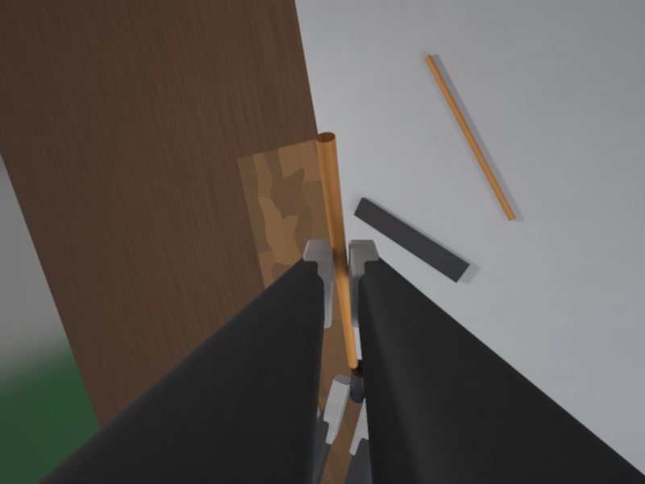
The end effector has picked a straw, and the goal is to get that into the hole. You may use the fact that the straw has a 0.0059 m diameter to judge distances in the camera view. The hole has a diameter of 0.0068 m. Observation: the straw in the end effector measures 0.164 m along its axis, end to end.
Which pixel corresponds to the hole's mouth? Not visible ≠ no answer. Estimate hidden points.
[361, 368]
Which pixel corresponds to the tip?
[353, 363]
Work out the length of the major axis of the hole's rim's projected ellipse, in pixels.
11 px
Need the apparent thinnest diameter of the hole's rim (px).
10 px
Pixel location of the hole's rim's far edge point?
[361, 363]
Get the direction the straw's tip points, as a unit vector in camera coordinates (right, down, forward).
[0.11, 0.65, 0.75]
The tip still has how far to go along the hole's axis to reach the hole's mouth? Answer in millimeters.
1 mm
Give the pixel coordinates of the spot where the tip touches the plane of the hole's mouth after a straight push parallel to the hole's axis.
[353, 364]
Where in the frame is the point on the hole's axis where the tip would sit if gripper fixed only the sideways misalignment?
[361, 367]
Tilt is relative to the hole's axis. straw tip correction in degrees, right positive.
-4.3
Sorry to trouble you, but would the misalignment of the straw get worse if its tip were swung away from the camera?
Yes
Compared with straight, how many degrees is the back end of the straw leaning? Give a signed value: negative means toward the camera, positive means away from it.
-6.3°
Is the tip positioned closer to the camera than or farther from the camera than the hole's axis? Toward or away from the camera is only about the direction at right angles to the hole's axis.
Farther
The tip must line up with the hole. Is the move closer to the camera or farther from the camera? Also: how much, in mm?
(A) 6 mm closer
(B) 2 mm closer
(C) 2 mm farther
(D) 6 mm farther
B
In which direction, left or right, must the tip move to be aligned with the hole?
Right
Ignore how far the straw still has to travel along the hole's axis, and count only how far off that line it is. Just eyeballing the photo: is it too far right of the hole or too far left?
It's too far left.
